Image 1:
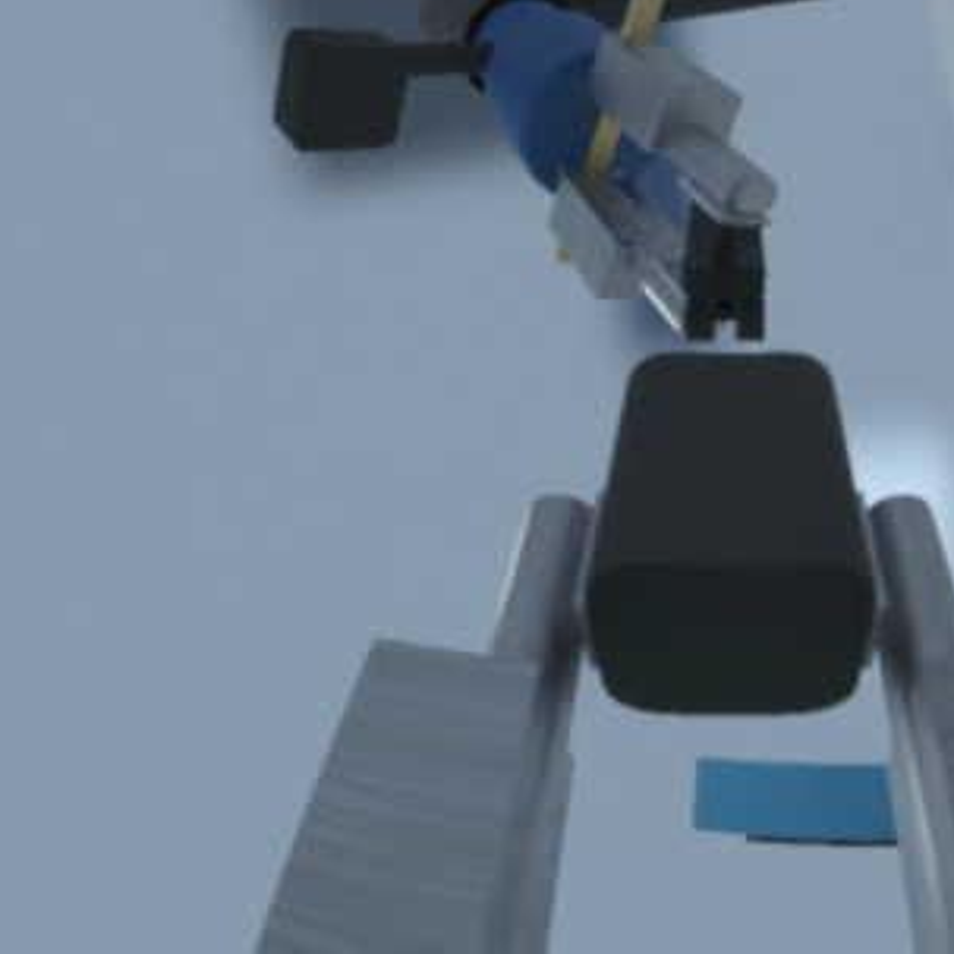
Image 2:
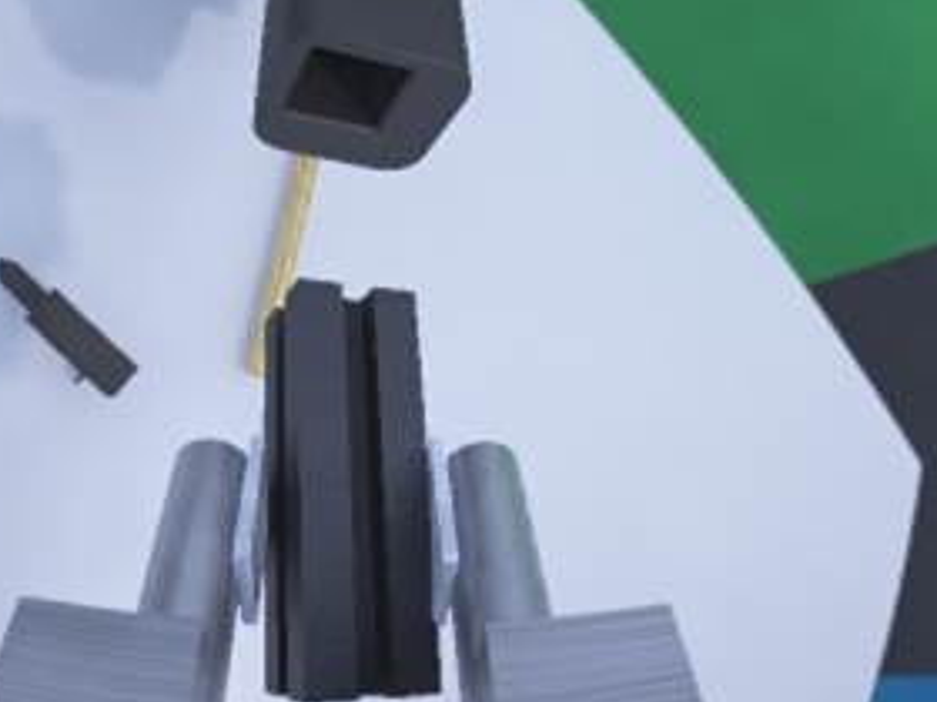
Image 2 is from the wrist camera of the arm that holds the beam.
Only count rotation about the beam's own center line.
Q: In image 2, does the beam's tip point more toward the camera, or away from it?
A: Away

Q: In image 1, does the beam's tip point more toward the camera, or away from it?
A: Toward

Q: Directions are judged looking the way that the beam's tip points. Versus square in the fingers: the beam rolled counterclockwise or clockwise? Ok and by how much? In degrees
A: Clockwise, 20.3 deg
